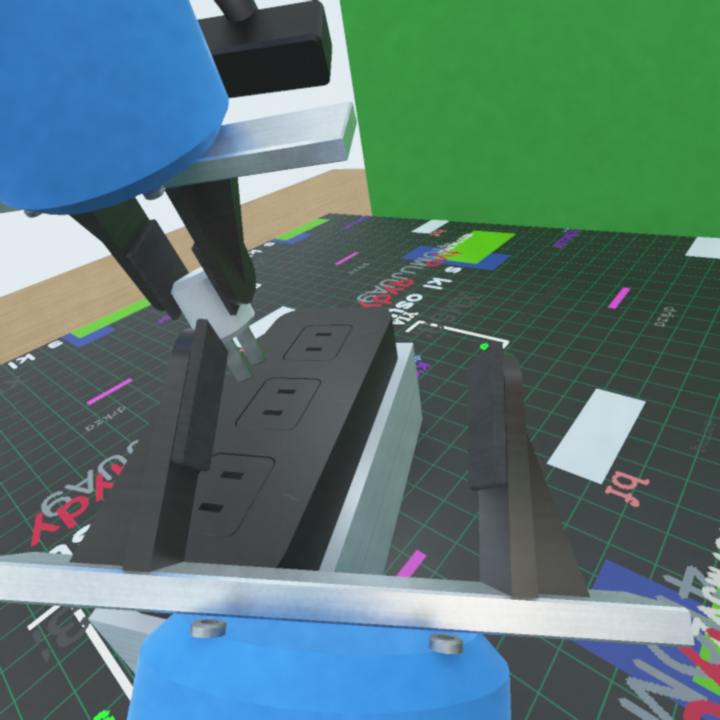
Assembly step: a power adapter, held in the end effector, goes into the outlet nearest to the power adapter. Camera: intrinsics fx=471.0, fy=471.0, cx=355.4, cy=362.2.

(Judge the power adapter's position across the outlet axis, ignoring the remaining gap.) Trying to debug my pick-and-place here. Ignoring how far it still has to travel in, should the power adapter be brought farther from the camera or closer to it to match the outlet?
Closer
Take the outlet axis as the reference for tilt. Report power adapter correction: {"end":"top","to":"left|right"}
{"end":"top","to":"right"}
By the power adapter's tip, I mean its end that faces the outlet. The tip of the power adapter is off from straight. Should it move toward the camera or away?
away
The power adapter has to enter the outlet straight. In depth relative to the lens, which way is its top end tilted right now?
Away from the lens
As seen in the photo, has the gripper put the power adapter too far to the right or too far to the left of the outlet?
It has put it too far to the left.
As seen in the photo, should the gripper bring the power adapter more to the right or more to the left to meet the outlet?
It should bring it more to the right.
